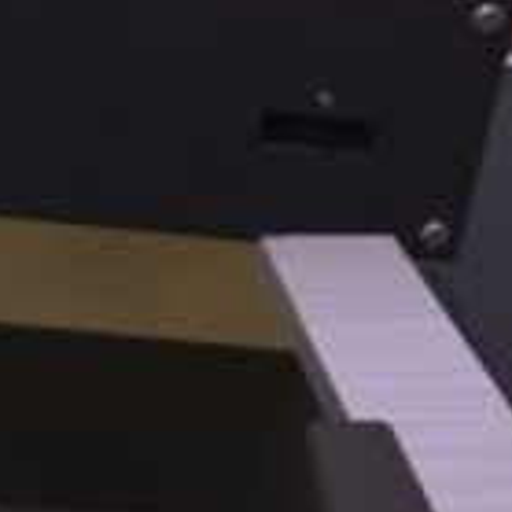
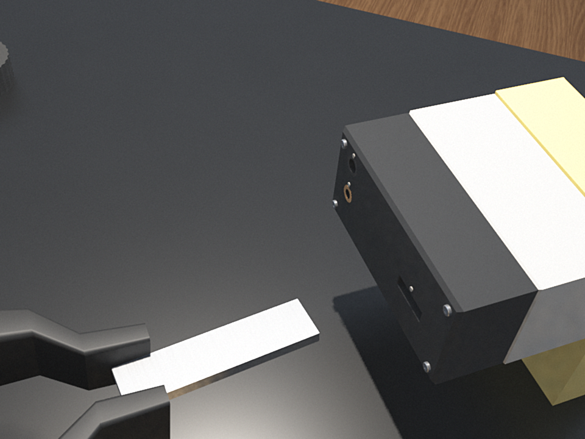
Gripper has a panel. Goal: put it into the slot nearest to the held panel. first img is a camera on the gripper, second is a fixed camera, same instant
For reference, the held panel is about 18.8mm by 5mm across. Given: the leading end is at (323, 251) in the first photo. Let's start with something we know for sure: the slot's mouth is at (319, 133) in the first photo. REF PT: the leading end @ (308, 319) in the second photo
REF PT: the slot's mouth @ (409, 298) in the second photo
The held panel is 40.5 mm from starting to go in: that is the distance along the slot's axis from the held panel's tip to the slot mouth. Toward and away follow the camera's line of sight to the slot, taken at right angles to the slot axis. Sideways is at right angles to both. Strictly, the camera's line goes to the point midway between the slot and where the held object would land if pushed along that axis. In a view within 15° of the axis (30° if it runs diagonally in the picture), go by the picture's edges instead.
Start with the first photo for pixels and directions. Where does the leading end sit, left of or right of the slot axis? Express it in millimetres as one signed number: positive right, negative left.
-7
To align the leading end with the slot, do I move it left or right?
Right
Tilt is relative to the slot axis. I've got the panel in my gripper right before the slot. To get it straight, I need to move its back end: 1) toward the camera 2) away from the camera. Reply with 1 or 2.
1
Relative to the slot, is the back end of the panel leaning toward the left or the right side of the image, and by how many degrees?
Toward the right side, 3 degrees
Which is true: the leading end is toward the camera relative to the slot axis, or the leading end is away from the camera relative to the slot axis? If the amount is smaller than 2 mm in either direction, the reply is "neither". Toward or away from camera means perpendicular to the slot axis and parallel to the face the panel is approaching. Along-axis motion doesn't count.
neither
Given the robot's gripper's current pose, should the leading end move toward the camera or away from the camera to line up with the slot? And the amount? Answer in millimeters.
0 mm
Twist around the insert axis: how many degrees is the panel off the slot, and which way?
5°, counterclockwise
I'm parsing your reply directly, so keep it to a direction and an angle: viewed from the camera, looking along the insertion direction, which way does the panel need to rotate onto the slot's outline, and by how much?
clockwise 5°
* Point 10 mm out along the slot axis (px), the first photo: (329, 154)
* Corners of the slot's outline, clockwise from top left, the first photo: (264, 111), (380, 123), (373, 155), (258, 143)
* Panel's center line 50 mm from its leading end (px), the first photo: (438, 450)
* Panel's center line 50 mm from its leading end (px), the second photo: (187, 365)
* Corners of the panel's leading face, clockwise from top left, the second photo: (297, 298), (319, 332), (319, 340), (297, 306)
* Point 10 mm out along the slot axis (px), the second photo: (386, 304)
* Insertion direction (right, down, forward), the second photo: [0.93, -0.22, 0.29]
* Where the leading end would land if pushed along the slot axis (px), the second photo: (401, 293)
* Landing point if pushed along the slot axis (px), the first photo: (282, 152)
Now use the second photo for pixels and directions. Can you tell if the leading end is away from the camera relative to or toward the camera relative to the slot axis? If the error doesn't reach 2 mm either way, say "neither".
Away
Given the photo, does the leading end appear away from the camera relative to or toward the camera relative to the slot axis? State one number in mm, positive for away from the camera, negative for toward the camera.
6
